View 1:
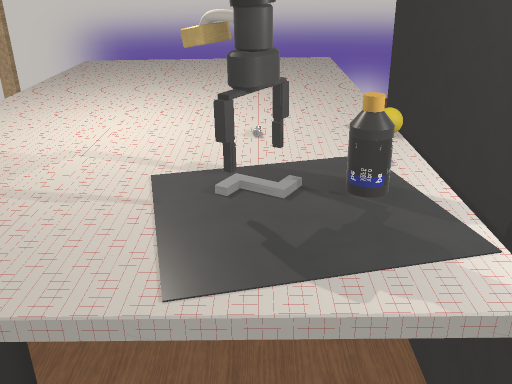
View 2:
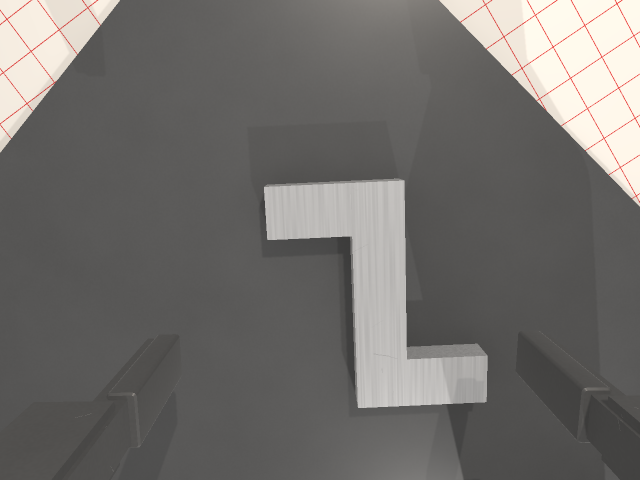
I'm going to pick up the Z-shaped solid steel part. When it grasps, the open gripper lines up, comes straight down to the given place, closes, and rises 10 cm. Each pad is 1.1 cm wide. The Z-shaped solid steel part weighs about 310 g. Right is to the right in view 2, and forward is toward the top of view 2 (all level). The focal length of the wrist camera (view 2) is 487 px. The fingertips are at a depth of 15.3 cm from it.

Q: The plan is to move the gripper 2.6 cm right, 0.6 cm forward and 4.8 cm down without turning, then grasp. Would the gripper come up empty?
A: No
